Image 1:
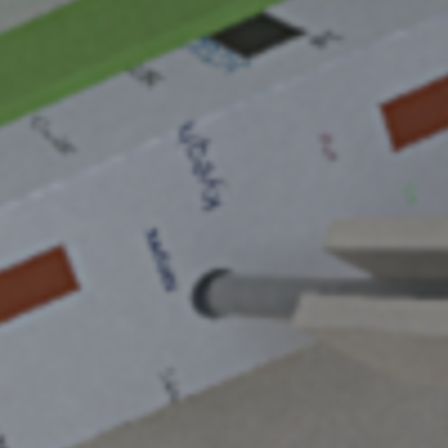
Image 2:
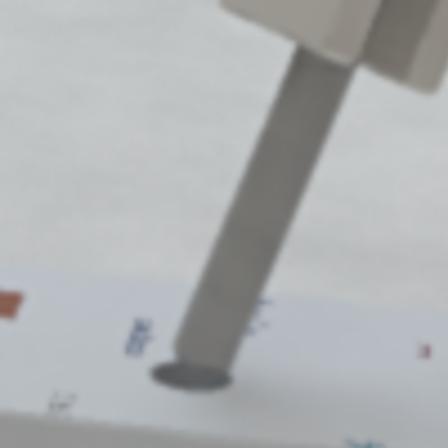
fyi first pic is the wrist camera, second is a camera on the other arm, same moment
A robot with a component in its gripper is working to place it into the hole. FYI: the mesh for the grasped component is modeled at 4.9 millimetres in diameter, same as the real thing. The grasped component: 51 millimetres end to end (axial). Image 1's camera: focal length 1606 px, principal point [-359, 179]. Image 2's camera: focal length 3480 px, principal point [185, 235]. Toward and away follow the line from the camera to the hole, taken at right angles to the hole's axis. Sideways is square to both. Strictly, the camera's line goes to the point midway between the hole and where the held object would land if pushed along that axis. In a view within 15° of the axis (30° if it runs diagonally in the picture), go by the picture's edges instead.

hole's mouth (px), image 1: [217, 294]
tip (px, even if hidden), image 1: [223, 294]
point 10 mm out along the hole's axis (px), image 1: [255, 328]
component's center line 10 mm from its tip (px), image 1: [276, 297]
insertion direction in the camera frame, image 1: [-0.07, -0.31, 0.95]
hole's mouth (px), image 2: [190, 376]
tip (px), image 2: [197, 366]
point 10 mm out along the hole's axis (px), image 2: [202, 250]
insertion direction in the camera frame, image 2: [-0.08, 0.94, 0.32]
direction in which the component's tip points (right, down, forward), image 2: [-0.38, 0.92, 0.09]
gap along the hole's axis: 0.8 mm
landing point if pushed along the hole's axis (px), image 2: [196, 376]
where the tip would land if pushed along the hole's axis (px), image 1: [221, 292]
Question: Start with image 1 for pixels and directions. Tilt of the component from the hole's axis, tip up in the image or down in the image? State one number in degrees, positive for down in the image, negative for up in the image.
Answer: 21
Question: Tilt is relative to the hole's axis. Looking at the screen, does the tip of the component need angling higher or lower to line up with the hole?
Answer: Higher
